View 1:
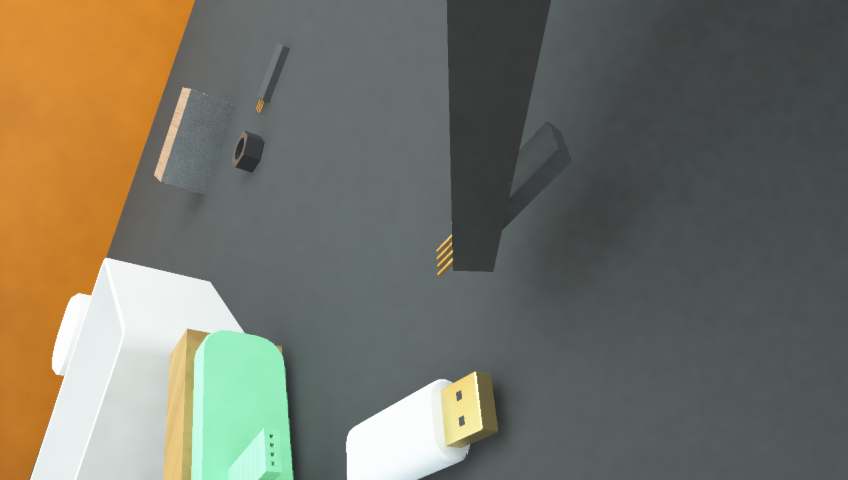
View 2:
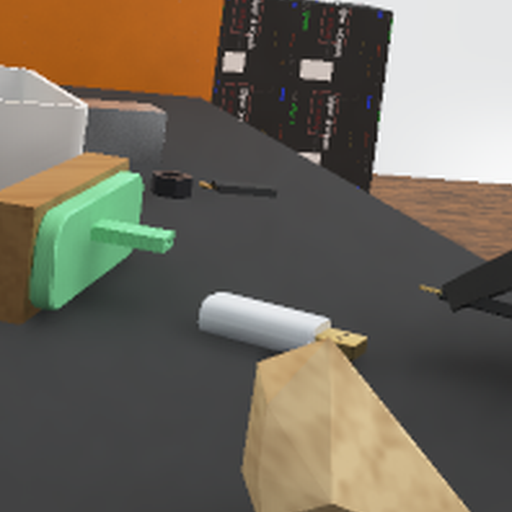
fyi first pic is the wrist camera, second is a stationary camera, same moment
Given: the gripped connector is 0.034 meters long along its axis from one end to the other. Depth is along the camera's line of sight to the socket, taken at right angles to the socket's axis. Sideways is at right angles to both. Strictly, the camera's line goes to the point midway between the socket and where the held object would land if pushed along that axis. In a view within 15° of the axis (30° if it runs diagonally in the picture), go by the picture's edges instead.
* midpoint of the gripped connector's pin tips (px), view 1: [438, 263]
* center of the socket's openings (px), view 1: [272, 449]
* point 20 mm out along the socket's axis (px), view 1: [308, 409]
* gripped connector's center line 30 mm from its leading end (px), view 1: [543, 156]
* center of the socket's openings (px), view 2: [169, 242]
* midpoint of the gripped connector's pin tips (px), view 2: [419, 286]
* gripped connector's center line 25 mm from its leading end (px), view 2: [503, 309]
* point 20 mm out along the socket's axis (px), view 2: [232, 253]
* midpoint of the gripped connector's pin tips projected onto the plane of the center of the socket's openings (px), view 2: [169, 242]
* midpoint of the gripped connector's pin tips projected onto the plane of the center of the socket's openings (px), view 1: [272, 449]
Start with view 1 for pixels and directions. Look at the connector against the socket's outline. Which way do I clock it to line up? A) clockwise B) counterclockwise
B
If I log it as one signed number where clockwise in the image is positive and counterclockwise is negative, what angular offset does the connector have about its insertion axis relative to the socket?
16°
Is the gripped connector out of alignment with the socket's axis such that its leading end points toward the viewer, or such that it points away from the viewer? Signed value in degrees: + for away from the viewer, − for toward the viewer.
-6
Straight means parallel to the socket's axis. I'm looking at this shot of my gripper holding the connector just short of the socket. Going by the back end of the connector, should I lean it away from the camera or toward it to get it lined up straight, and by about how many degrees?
Toward the camera, 6°
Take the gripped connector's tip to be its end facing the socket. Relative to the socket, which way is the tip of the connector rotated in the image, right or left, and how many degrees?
Left, 2 degrees
